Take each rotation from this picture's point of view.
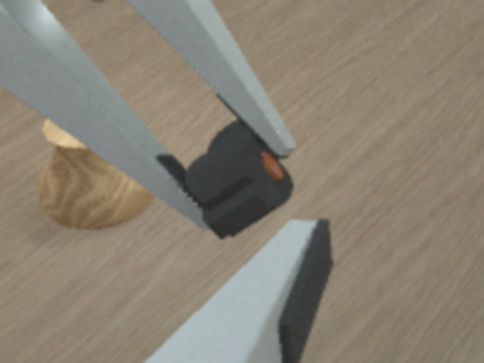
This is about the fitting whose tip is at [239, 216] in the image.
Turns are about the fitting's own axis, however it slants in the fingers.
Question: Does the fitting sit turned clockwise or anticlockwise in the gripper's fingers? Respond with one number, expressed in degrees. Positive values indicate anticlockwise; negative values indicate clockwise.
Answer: -13

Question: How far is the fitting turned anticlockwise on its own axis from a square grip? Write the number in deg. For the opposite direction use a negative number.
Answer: -13
